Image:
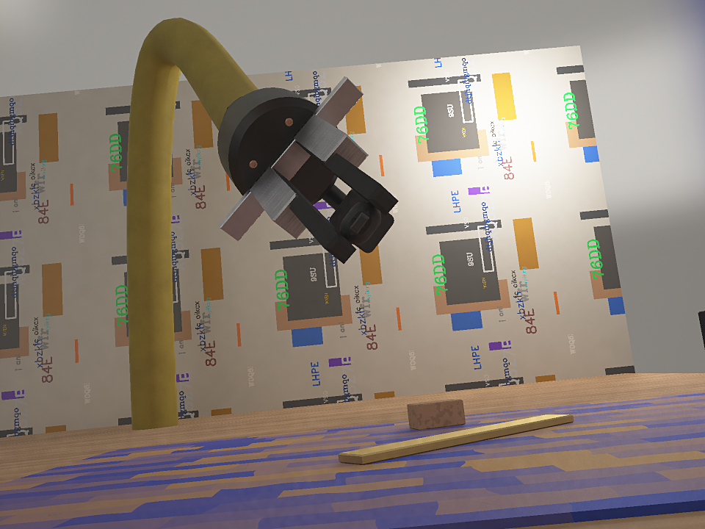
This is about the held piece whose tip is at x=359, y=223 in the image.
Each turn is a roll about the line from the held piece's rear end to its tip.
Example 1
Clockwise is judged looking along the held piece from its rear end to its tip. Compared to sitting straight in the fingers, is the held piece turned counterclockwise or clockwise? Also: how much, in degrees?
Clockwise, 4°
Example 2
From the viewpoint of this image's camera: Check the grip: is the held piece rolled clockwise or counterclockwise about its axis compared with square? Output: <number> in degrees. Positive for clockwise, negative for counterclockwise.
-4
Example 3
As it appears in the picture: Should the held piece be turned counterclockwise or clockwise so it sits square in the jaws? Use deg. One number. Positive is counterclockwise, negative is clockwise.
-4
